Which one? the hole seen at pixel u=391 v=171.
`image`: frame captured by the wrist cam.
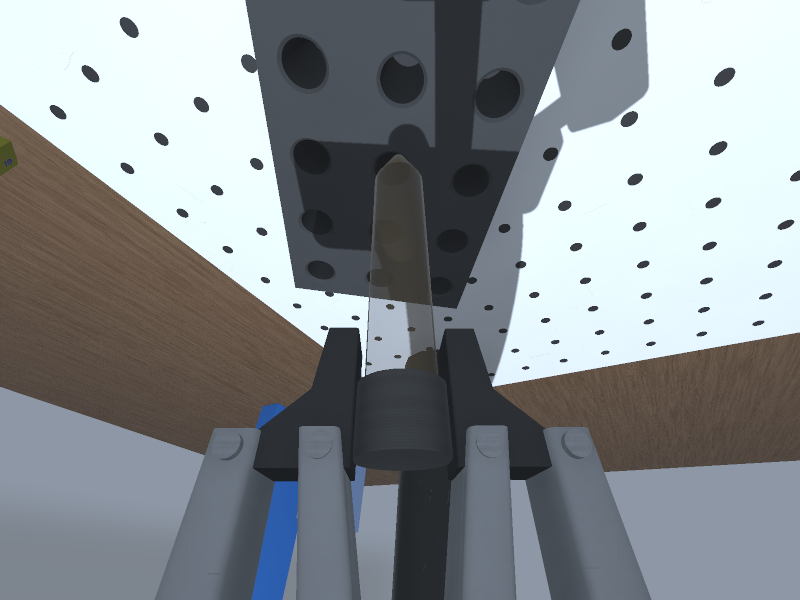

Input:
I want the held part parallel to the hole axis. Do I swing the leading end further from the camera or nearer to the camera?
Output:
Further
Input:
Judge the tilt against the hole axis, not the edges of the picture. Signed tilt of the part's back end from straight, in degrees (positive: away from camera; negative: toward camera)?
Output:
+3°
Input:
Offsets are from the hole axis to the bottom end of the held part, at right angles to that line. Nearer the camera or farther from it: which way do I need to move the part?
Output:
Farther from it.
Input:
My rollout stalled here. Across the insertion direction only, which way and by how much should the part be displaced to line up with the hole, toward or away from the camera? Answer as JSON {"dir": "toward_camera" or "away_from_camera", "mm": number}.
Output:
{"dir": "away_from_camera", "mm": 20.5}
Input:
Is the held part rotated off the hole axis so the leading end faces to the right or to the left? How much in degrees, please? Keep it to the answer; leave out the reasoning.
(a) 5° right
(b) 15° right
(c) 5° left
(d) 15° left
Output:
c
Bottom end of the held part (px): (398, 159)
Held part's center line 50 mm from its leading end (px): (399, 262)
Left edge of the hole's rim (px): (373, 167)
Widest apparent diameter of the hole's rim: 37 px
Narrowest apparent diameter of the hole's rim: 33 px
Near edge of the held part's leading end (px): (399, 154)
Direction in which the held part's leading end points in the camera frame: [-0.01, -0.81, 0.59]
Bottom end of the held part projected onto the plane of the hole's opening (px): (403, 126)
